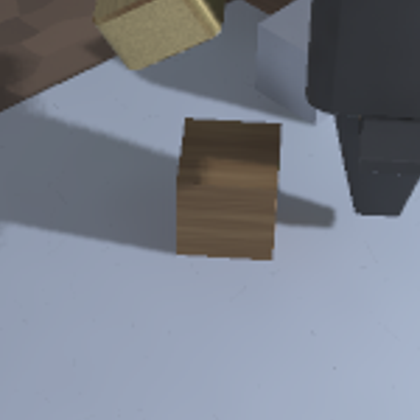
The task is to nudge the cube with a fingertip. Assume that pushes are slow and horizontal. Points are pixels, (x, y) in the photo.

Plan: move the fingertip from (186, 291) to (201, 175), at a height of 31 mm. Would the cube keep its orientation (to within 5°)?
No
